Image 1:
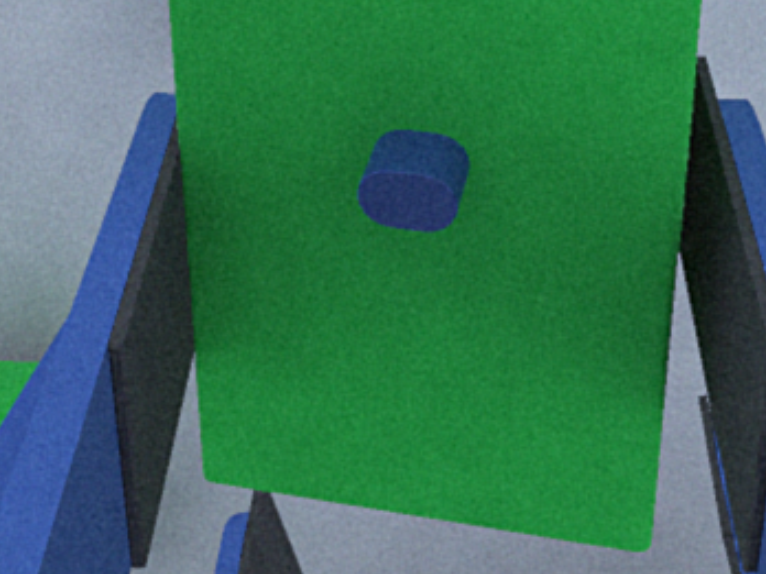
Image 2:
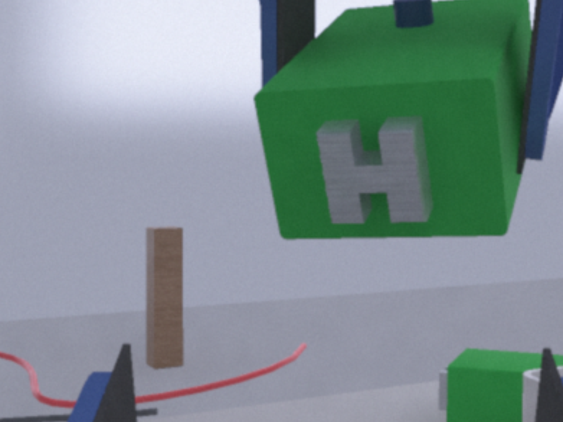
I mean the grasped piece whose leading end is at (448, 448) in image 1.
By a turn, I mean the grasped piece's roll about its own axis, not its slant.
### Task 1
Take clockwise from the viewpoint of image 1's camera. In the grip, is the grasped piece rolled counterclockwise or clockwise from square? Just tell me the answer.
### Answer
clockwise
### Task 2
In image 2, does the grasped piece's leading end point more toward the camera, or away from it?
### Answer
toward
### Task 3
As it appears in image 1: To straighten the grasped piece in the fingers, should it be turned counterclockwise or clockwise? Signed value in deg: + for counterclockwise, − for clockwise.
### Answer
10.4
